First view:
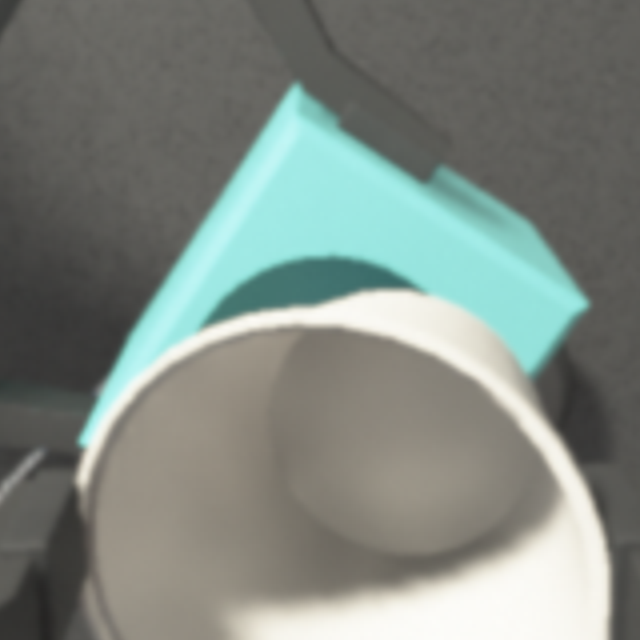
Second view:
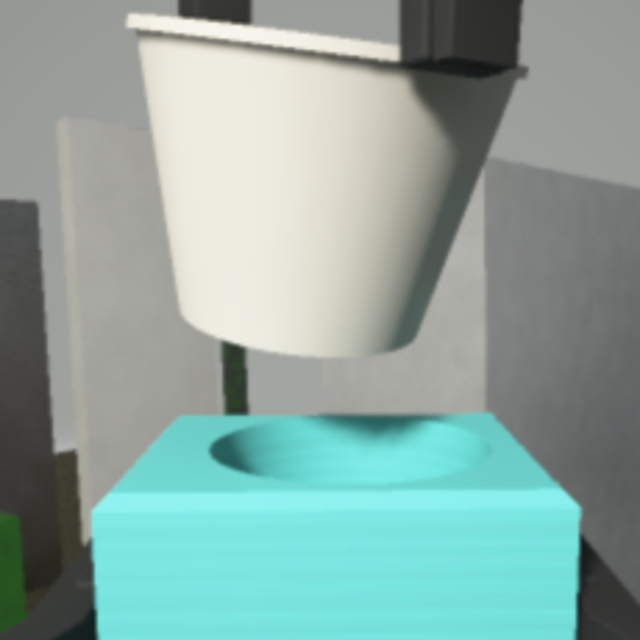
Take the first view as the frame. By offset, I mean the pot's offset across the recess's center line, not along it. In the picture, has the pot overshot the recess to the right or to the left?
It has overshot to the right.
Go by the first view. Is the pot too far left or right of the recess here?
right
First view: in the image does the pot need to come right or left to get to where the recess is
left
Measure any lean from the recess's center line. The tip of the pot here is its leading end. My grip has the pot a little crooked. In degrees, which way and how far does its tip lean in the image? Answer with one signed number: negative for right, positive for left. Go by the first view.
-14°
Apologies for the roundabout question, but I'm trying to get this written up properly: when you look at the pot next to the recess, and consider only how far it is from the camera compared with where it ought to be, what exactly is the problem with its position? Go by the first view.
It's too close to the camera
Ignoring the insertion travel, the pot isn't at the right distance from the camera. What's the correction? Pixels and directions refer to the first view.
Move it farther from the camera.
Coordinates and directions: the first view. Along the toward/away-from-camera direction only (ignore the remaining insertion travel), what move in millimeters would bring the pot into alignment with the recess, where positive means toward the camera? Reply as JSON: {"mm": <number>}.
{"mm": -2.6}
